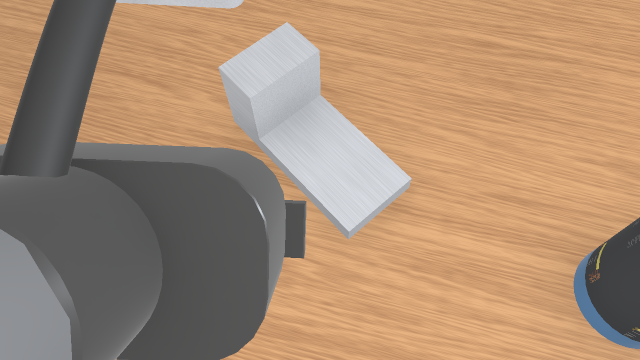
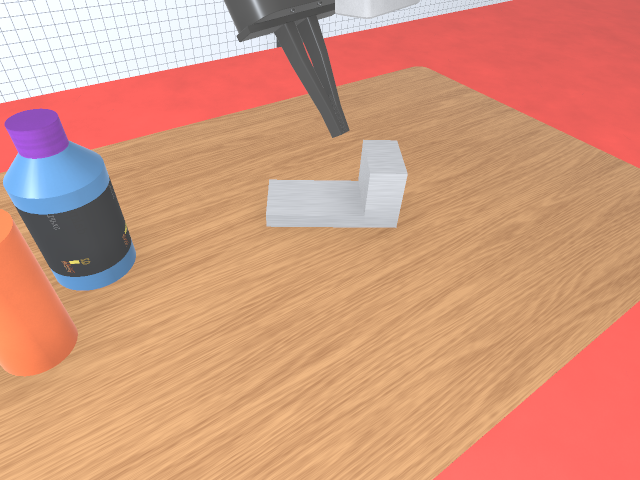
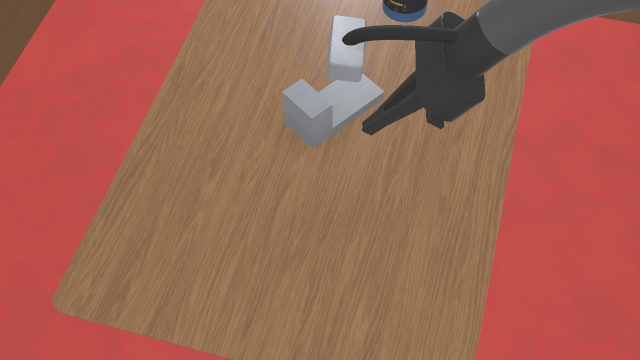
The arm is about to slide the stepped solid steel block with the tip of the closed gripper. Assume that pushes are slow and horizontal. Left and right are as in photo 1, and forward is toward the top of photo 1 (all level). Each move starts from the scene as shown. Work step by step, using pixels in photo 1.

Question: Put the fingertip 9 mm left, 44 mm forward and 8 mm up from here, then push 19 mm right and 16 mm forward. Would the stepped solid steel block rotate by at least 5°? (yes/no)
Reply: Center of mass: (297, 117)
Path: (202, 100) to (236, 77)
Looking along the push, its line passes 31 mm left of the center of mass.
Pushing on the left turns it clockwise.
Answer: yes

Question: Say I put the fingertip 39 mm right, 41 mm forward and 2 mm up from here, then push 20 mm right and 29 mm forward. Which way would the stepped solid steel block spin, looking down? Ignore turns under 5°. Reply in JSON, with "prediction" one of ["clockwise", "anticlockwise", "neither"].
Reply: Center of mass: (297, 117)
Path: (285, 111) to (318, 71)
The line of the push goes through the center of mass.
That leaves almost no lever to turn it.
Answer: {"prediction": "neither"}

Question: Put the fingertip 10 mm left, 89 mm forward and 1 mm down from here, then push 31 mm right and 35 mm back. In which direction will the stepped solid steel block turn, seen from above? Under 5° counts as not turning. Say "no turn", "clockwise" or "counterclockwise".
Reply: Center of mass: (297, 117)
Path: (211, 52) to (257, 97)
Looking along the push, its line passes 16 mm right of the center of mass.
Pushing on the right turns it counterclockwise.
Answer: counterclockwise

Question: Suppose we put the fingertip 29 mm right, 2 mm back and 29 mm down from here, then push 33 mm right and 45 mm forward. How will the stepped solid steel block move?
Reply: Center of mass: (297, 117)
Path: (270, 199) to (324, 136)
Looking along the push, its line passes 18 mm right of the center of mass.
Pushing on the right turns it counterclockwise.
Answer: It slides, and turns counterclockwise by about 40° (seen from above).
